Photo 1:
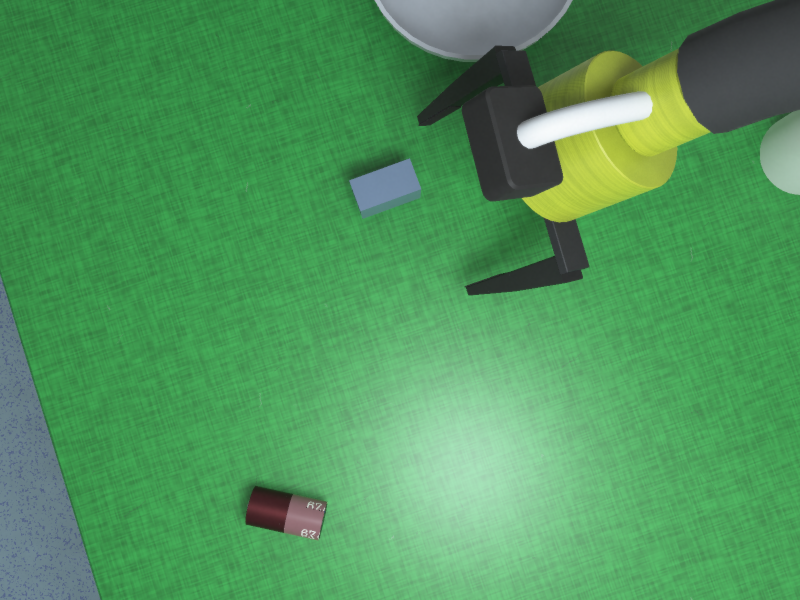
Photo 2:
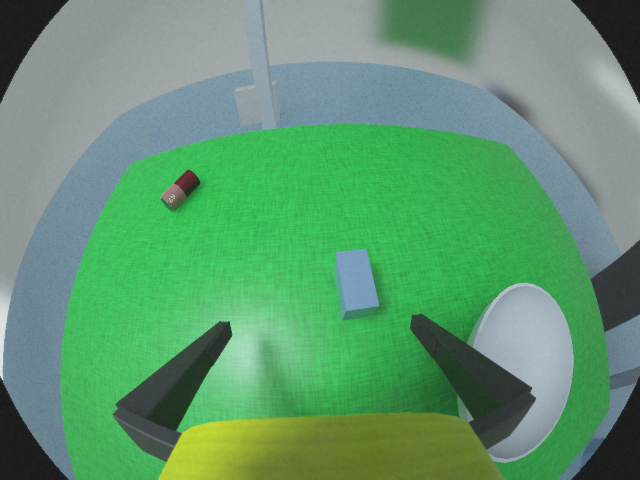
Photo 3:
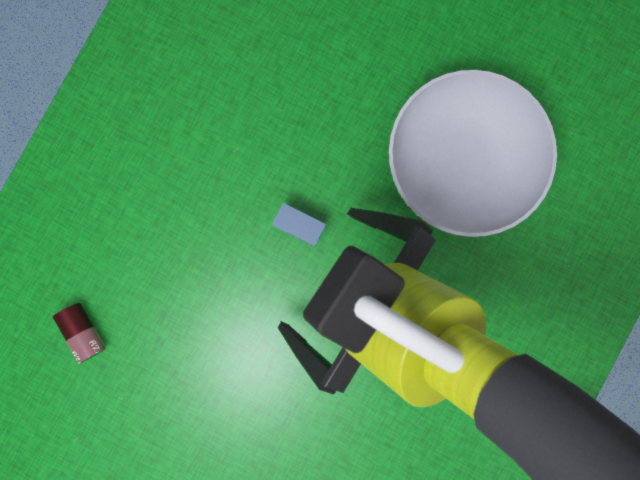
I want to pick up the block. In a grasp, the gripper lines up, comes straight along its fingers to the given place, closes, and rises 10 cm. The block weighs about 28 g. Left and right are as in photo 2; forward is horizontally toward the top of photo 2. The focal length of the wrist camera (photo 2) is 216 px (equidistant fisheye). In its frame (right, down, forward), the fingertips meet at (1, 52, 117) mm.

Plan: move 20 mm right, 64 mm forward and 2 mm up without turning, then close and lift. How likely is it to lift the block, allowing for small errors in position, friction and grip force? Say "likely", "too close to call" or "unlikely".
unlikely

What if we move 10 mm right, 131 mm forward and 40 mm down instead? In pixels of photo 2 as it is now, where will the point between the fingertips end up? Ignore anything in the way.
(330, 203)

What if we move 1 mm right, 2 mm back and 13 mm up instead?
(323, 330)

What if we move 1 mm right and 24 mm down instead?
(322, 335)

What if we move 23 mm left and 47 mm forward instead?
(287, 257)
